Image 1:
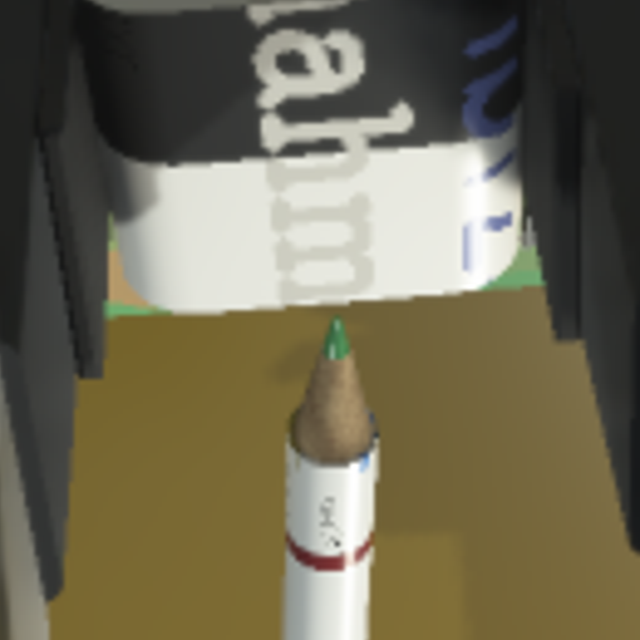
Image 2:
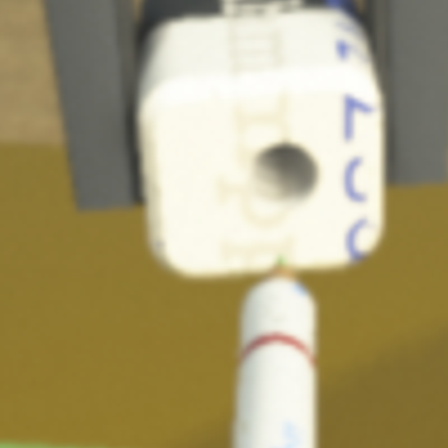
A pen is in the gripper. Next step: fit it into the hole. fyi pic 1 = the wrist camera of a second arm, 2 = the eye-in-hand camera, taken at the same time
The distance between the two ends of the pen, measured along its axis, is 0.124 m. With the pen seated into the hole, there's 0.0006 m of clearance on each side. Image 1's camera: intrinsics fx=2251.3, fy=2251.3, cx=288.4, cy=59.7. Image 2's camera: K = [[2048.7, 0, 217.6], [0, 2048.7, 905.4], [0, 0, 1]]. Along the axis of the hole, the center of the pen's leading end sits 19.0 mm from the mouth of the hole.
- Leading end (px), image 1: (336, 319)
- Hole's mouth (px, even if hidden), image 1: (349, 181)
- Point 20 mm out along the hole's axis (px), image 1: (358, 331)
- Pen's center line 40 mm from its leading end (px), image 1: (326, 592)
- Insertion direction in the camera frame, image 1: [-0.06, -0.67, -0.74]
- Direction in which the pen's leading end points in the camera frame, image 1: [0.01, -0.73, -0.68]
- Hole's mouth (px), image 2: (283, 177)
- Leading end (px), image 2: (280, 257)
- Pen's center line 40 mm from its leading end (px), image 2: (274, 418)
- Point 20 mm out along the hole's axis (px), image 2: (294, 255)
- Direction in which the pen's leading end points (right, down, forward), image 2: [0.04, -0.67, 0.75]
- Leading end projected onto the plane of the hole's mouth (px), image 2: (270, 183)
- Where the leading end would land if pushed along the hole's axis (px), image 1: (326, 176)
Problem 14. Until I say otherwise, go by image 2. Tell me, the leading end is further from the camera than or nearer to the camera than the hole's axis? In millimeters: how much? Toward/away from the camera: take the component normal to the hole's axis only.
Further, 0.5 mm
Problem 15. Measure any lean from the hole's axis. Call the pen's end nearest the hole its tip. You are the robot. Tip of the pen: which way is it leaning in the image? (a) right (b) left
a
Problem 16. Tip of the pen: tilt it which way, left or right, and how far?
4° to the left
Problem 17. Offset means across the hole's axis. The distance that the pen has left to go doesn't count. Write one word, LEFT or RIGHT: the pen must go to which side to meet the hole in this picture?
RIGHT
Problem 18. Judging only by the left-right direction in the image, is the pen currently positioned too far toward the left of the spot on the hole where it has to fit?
Yes
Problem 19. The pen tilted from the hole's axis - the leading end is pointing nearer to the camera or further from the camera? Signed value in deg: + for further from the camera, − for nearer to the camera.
5
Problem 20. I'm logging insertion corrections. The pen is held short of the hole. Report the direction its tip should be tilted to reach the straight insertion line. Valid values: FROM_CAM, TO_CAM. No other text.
TO_CAM
